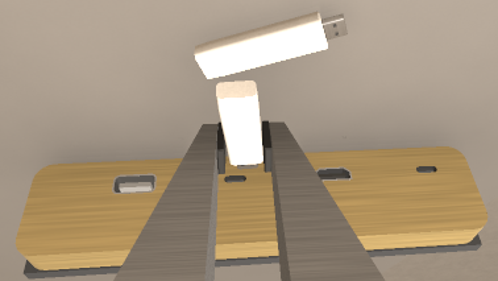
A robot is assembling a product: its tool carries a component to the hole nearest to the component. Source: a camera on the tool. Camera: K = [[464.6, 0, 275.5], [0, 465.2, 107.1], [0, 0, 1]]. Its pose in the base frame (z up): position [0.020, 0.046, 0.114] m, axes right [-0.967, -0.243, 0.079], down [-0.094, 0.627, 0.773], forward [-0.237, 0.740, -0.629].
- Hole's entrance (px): (235, 178)
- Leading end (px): (247, 166)
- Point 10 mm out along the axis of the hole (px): (234, 165)
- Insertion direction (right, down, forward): [-0.04, 0.63, 0.77]
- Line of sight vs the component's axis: 28.2 degrees
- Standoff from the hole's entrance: 13 mm
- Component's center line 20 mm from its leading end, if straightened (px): (247, 135)
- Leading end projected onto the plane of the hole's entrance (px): (248, 183)
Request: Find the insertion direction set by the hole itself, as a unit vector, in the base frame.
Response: [-0.21, 0.98, 0.00]
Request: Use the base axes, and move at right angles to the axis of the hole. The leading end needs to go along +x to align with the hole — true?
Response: Yes
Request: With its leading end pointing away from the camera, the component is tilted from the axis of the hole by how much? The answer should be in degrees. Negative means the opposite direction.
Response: 4.0
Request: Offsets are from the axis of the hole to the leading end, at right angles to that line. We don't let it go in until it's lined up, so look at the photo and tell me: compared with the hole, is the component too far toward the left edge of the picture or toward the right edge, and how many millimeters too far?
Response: Toward the right edge, 5 mm
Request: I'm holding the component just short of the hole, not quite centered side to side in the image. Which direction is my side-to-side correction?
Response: Leftward.
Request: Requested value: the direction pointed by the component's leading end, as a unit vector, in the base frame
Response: [-0.27, 0.96, -0.07]
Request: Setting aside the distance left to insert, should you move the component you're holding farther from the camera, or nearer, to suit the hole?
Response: Farther
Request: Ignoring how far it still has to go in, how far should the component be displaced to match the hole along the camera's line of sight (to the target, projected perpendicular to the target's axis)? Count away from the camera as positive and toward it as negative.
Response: +2 mm
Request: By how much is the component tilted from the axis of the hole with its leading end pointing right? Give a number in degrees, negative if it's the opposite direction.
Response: 3.8
